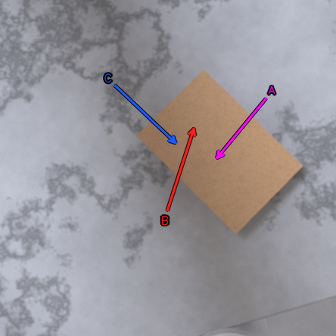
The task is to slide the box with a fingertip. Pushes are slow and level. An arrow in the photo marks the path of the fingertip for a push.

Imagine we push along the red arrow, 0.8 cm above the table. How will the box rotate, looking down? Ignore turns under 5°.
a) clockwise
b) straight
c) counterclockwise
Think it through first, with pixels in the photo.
The push goes from (167, 210) to (193, 128).
In the photo, it goes mostly up.
The center of mass is at (220, 153).
The push's line passes left of the center of mass.
Pushing up, left of the center of mass, turns it clockwise.
Answer: a
